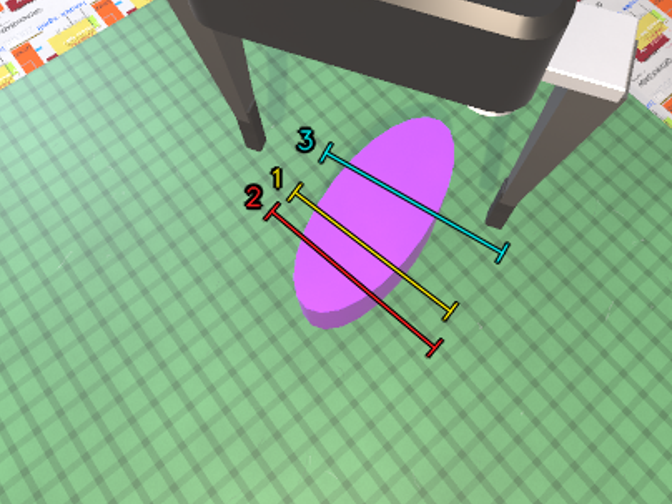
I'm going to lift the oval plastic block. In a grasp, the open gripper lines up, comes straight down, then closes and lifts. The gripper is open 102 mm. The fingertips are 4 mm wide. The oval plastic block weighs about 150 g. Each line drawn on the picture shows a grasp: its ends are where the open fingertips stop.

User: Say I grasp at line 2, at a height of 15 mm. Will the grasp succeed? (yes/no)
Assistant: yes
